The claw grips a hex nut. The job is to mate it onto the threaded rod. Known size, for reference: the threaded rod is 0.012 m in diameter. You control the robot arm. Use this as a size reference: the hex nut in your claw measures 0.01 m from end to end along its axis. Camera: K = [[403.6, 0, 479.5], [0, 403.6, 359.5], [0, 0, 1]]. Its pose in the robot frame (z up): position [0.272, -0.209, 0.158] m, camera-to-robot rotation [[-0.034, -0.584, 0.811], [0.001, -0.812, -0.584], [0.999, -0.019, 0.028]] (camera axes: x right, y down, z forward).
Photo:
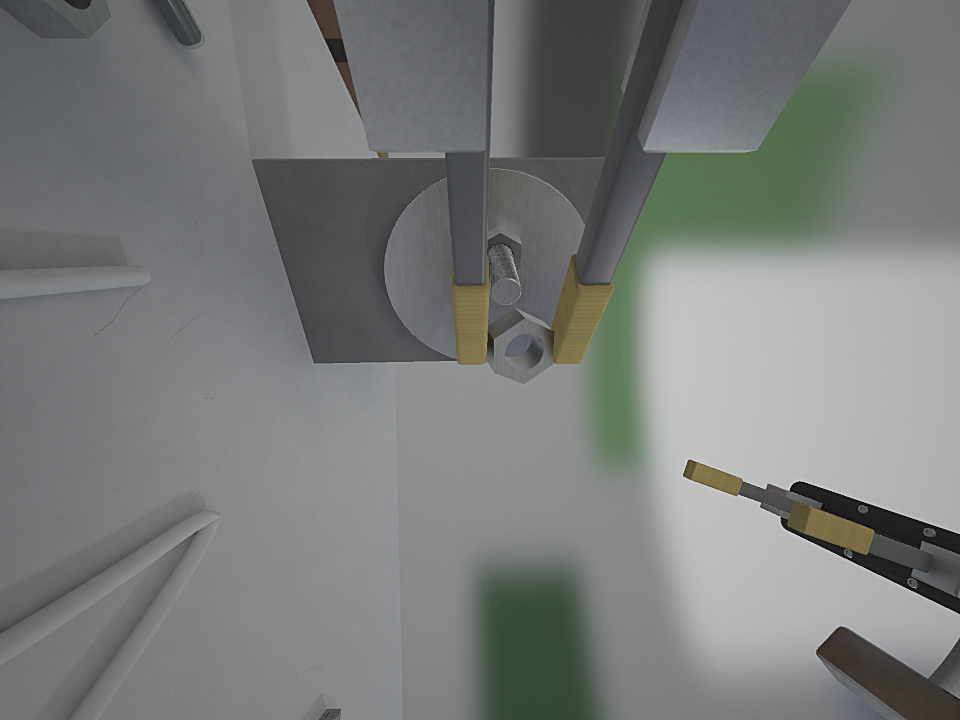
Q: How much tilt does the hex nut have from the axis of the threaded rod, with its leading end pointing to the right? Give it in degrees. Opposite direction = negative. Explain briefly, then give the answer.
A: Leading end at (513, 339)
10 mm back along its center line: (524, 352)
If it were straight, that would be at (517, 358)
The difference has a component of 8.1 px to the right
At about 3.3 px/mm, that's 8.1 / 3.3 = 2.5 mm
Its rear end leans asin(2.5 / 10) = 14° that way, so its leading end points to the left
Answer: -14

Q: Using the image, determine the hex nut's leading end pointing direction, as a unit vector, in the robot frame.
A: [0.96, -0.17, -0.21]

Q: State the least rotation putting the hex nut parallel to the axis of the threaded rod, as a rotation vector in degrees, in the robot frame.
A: [0, -12, 11]

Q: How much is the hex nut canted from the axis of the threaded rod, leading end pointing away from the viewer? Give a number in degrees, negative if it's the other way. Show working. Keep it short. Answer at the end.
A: Leading end at (513, 339)
10 mm back along its center line: (524, 352)
If it were straight, that would be at (517, 358)
The difference has a component of 3.6 px toward the viewer
At about 2.62 px/mm, that's 3.6 / 2.62 = 1.4 mm
Its rear end leans asin(1.4 / 10) = 8° that way, so its leading end points away from the viewer
Answer: 8

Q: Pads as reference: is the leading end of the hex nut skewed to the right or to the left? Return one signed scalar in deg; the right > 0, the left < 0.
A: -13

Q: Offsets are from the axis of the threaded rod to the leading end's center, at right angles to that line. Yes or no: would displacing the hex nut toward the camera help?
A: Yes

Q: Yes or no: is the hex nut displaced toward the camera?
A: No

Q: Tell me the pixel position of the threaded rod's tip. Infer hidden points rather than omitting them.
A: (506, 292)

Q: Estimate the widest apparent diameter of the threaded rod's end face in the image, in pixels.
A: 30

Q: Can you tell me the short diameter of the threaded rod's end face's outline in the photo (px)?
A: 27

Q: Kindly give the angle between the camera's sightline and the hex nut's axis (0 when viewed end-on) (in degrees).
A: 30

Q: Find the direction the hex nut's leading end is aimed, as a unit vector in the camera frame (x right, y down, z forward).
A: [-0.24, -0.42, 0.87]

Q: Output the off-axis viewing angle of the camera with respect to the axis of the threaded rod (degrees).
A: 28

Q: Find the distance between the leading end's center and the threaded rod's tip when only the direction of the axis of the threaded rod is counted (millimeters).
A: 30.7

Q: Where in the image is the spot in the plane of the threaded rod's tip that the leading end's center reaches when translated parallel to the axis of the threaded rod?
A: (505, 295)
